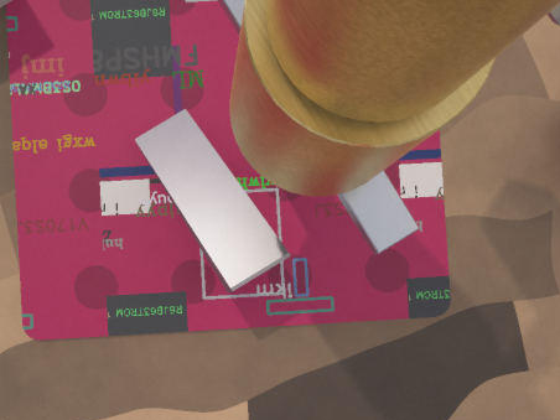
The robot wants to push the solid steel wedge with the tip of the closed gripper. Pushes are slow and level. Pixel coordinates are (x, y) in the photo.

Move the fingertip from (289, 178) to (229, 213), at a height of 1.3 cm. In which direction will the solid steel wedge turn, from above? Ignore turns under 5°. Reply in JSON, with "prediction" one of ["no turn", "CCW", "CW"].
{"prediction": "no turn"}
